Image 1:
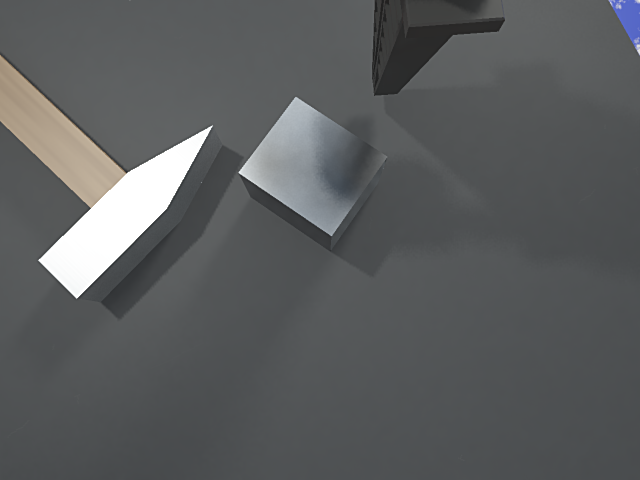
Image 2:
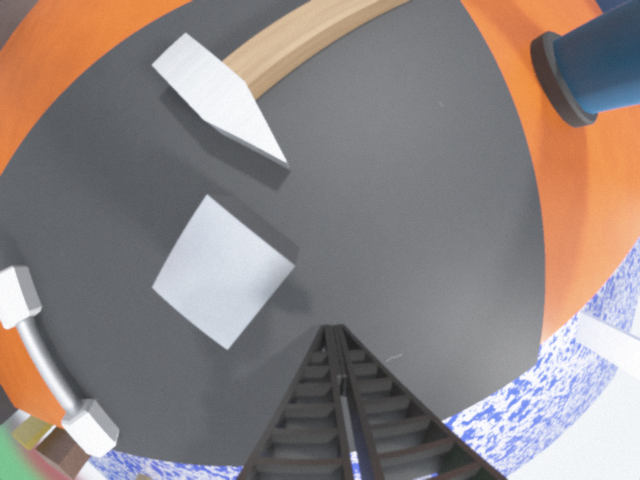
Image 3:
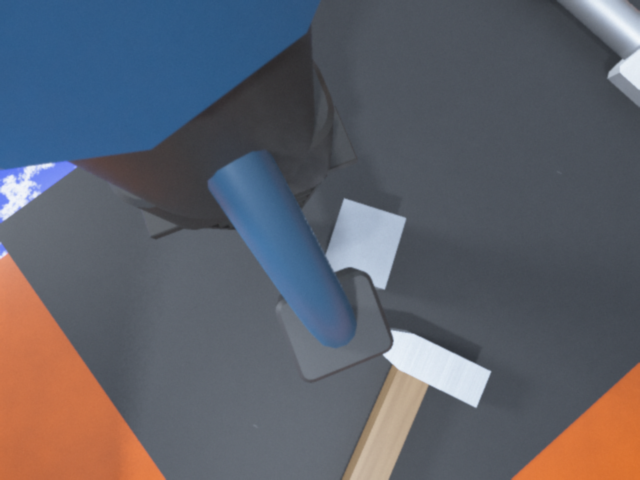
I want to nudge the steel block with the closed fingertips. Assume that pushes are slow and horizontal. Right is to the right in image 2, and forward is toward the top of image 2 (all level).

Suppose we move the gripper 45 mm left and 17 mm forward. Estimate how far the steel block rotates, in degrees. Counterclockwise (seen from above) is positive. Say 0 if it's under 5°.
-31
